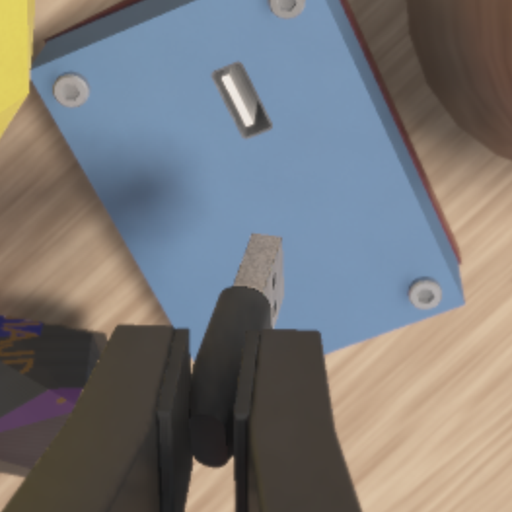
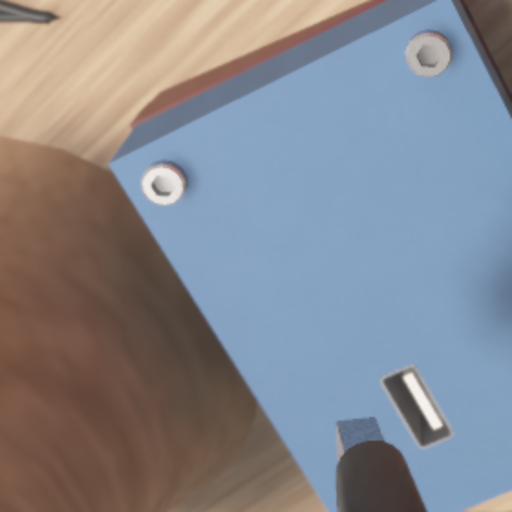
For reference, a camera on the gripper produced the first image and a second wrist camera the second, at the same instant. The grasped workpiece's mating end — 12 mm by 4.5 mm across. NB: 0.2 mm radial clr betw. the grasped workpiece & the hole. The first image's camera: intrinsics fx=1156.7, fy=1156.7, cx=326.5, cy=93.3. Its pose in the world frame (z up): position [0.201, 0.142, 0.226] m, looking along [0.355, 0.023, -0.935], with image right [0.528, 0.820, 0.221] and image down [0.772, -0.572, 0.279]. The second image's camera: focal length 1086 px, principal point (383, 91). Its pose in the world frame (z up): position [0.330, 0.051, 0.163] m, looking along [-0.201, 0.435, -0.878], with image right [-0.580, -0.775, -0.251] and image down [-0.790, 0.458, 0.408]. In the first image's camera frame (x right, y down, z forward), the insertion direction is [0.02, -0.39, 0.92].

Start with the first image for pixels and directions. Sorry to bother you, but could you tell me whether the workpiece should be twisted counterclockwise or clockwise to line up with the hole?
Counterclockwise
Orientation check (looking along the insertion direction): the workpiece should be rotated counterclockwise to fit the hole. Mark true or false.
True
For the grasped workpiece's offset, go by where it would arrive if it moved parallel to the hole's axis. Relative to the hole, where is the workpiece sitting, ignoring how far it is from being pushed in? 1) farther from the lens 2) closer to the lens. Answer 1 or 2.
1
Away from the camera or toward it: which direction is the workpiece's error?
Away from the camera.
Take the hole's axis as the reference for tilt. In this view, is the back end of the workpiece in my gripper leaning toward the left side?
Yes
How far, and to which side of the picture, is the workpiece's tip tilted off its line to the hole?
8.0° to the right
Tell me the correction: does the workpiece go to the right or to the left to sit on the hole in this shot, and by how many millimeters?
To the left, 8.1 millimeters
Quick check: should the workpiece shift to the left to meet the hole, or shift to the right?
It should shift to the left.
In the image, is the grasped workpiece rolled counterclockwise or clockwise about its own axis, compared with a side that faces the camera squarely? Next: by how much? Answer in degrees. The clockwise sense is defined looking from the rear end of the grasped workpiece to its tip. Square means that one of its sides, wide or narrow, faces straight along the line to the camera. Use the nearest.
counterclockwise, 15.1°
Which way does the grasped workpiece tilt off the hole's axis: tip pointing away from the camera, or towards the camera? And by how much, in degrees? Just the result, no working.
towards, 15.5°
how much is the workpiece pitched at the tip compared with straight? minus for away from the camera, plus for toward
+15.5°
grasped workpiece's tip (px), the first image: (268, 264)
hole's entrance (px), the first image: (242, 100)
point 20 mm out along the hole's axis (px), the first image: (230, 153)
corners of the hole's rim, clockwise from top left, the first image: (212, 74), (239, 63), (271, 127), (244, 137)
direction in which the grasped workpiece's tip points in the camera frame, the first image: [0.20, -0.59, 0.79]
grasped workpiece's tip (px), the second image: (358, 471)
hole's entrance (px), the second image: (417, 407)
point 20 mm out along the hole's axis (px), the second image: (418, 502)
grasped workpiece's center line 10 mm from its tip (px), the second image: (370, 510)
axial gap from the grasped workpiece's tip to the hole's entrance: 30.3 mm
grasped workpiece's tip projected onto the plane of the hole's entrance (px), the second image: (368, 329)
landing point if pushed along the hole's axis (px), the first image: (280, 169)
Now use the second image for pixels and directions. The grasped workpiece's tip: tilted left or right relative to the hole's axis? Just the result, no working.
left
